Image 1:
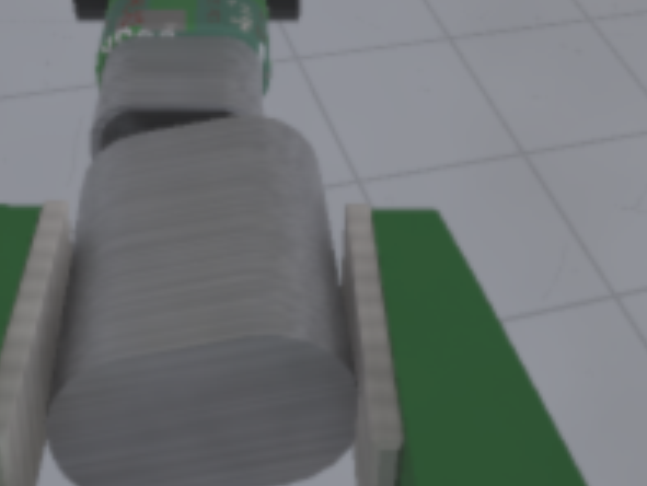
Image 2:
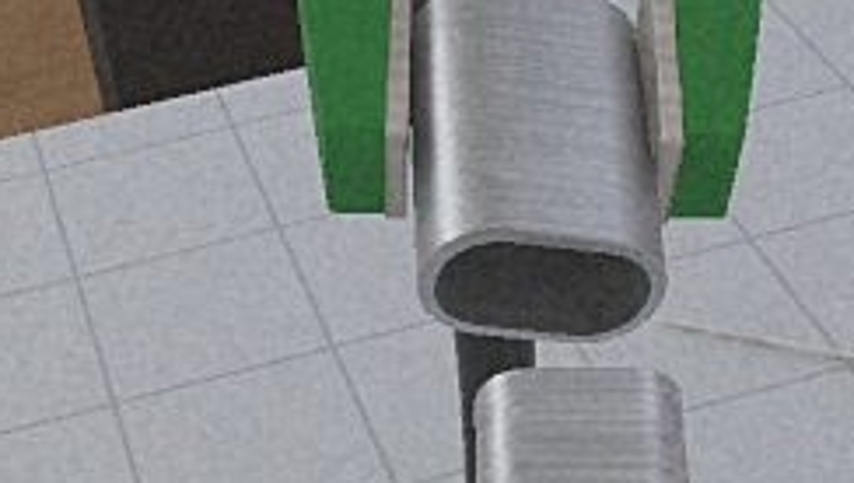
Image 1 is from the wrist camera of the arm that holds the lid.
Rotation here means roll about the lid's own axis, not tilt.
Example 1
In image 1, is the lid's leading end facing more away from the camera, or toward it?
away
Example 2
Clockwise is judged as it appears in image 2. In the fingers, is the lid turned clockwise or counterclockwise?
clockwise
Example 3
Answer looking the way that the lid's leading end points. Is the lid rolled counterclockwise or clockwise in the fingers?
counterclockwise
